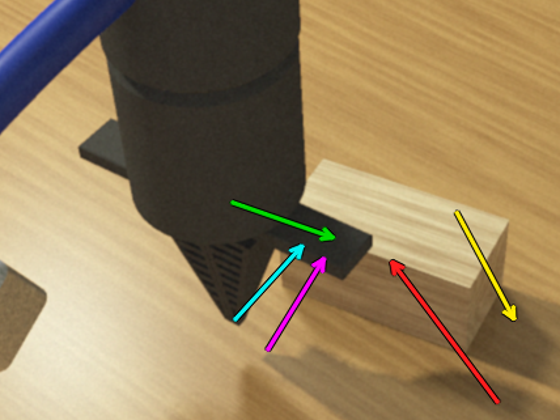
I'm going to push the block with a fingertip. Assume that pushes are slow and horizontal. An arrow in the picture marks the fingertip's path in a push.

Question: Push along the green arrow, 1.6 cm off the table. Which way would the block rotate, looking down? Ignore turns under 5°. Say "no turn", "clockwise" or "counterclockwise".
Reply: no turn

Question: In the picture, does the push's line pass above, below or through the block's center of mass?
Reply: Through it

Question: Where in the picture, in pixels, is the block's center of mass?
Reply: (392, 254)

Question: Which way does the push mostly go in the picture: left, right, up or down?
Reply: right
